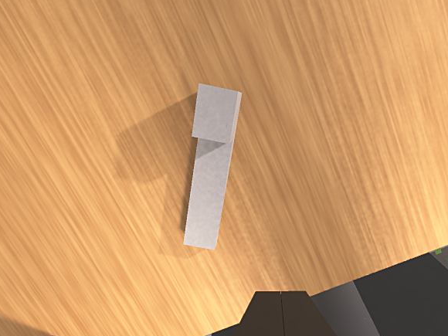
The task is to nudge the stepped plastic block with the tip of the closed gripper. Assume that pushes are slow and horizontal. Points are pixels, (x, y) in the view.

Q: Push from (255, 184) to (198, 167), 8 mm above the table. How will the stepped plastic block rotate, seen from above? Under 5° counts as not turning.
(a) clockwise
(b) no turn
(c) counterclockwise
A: a
